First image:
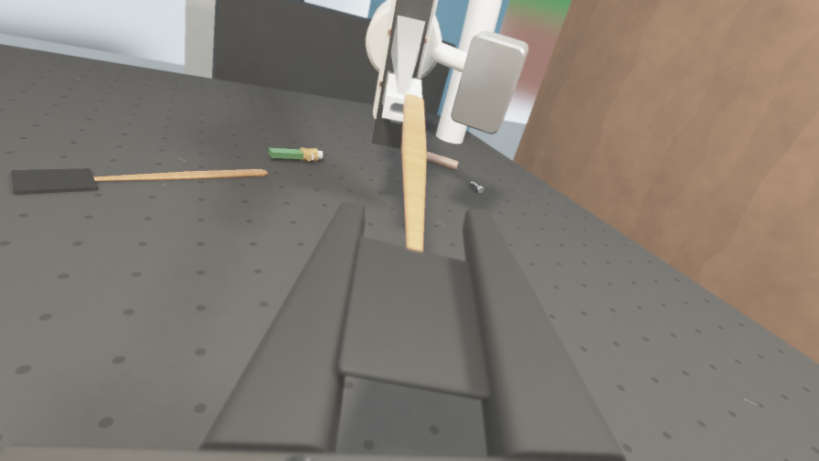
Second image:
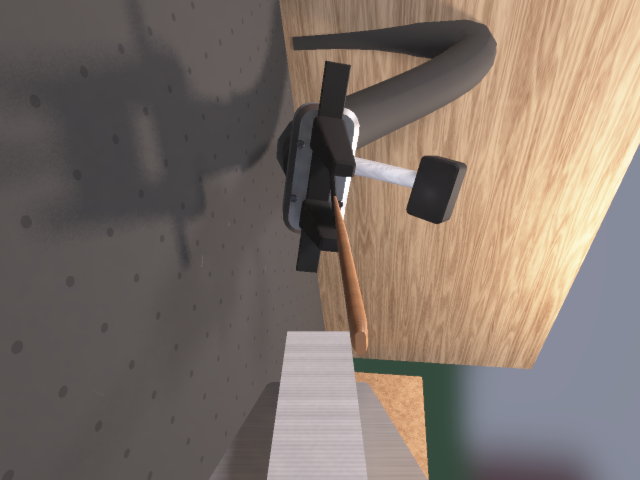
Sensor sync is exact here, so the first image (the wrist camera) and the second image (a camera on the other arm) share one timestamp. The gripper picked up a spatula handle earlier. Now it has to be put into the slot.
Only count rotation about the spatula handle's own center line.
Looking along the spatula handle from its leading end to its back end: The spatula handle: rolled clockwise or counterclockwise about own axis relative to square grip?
Counterclockwise

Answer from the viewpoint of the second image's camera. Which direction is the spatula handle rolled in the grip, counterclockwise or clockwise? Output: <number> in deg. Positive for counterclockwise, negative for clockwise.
14

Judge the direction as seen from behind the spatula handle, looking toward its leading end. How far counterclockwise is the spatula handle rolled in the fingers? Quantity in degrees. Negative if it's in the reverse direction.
-14

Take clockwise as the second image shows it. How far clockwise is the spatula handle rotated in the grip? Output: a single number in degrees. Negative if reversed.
-14
